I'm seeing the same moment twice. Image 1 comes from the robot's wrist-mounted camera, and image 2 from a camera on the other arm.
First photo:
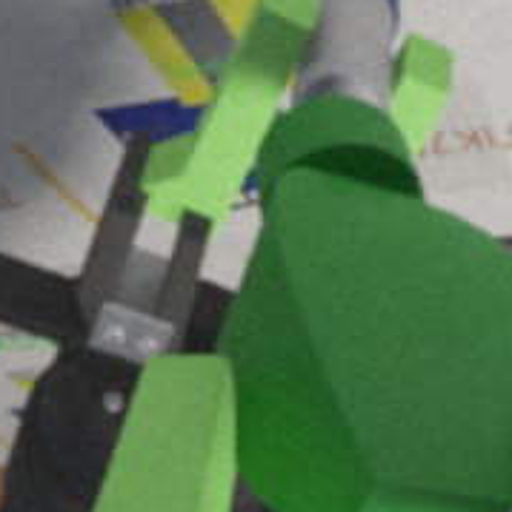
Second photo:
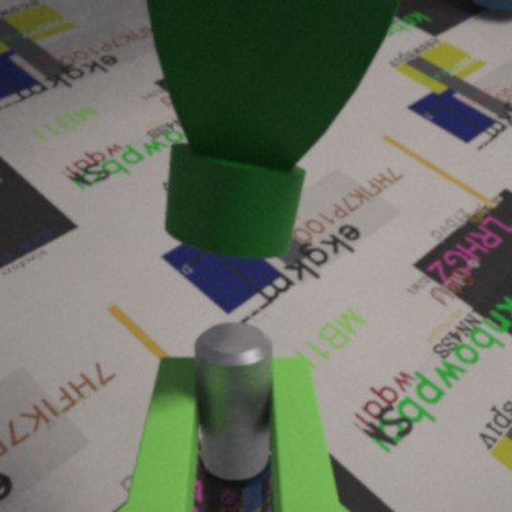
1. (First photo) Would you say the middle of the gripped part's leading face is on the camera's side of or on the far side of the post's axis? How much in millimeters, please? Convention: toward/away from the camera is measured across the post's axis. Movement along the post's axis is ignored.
1.7 mm to the camera's side
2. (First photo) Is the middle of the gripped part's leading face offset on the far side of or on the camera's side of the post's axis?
Camera's side
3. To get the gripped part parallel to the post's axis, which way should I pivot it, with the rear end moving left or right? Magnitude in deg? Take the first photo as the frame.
11° left
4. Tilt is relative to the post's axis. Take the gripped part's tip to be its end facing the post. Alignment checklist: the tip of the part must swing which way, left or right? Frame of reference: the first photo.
right
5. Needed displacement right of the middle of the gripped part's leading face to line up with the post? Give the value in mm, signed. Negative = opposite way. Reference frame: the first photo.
0.3
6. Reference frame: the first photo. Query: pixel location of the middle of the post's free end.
(340, 111)
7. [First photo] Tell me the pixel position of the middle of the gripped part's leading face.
(332, 168)
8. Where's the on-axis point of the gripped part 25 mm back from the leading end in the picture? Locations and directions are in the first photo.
(355, 255)
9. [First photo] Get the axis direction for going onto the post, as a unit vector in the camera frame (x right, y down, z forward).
[0.00, -0.72, 0.69]
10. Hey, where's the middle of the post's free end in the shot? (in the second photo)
(233, 336)
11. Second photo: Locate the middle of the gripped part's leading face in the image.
(227, 237)
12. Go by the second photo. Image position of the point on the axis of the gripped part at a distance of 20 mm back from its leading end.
(243, 129)
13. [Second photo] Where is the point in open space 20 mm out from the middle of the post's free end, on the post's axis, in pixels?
(231, 252)
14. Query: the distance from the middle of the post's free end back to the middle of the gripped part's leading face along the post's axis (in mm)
22.6
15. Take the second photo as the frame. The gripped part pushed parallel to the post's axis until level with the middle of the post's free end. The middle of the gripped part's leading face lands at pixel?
(229, 333)
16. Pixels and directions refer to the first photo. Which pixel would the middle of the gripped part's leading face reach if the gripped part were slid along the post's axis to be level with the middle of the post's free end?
(339, 102)
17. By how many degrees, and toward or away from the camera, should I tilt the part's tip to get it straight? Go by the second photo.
4 degrees, away from the camera.
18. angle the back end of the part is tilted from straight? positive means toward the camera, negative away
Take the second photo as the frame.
-4°
